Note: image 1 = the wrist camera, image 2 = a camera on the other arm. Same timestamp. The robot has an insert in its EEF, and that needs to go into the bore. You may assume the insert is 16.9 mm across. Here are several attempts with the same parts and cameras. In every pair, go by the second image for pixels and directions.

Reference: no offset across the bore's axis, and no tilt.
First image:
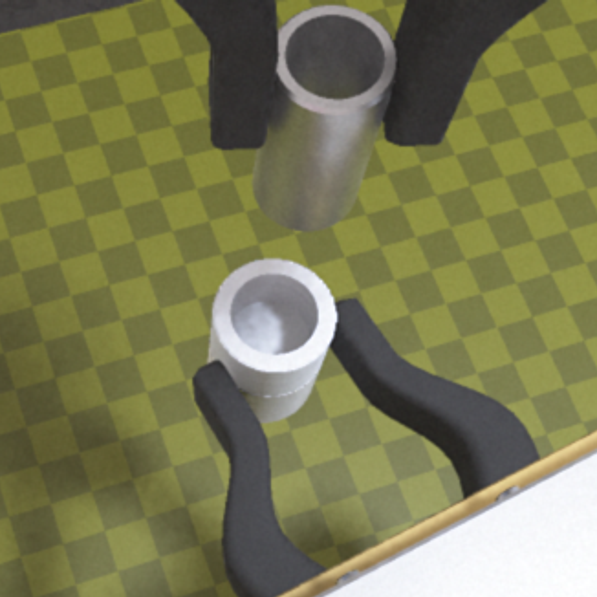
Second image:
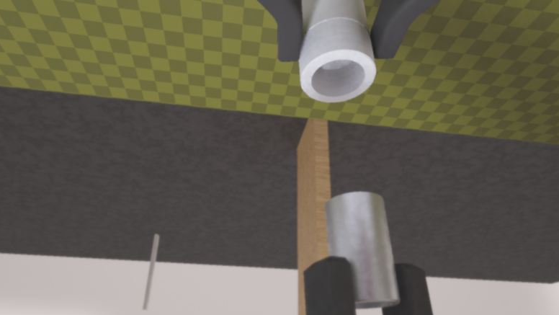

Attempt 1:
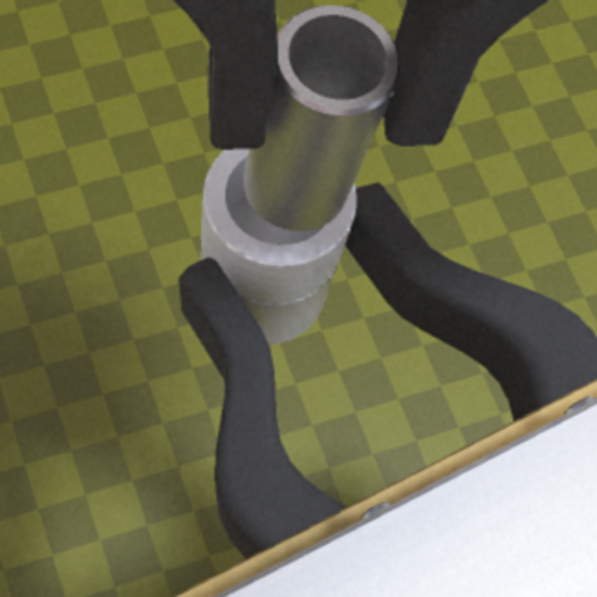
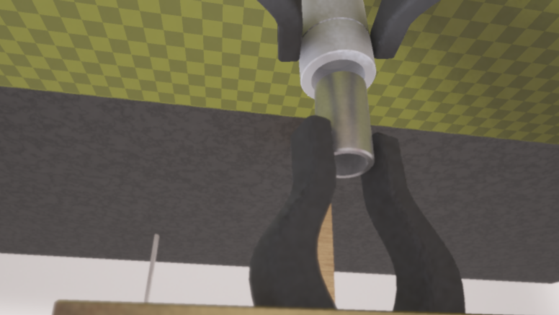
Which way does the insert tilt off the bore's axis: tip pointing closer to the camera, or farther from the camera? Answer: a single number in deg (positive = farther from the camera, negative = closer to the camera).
2
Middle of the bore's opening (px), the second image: (337,79)
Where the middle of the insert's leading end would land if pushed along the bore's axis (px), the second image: (337,73)

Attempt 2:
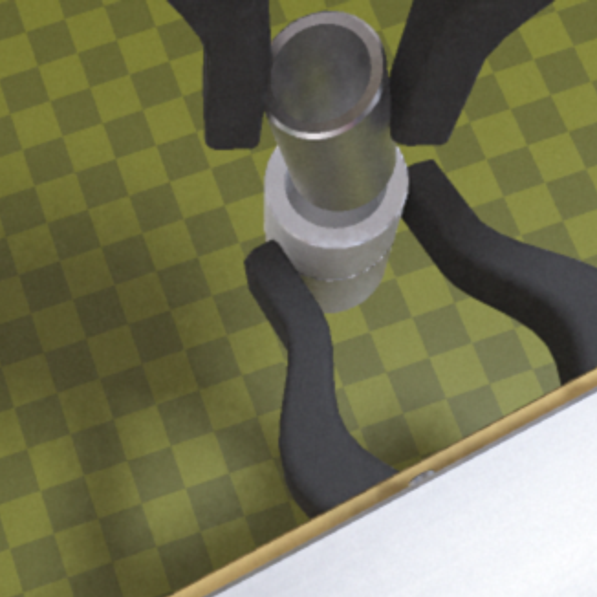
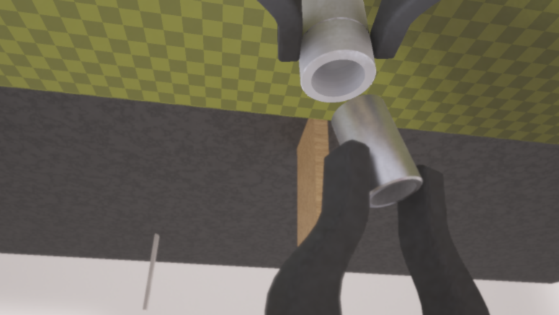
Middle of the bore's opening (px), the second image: (337,79)
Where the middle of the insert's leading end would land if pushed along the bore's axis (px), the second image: (350,67)
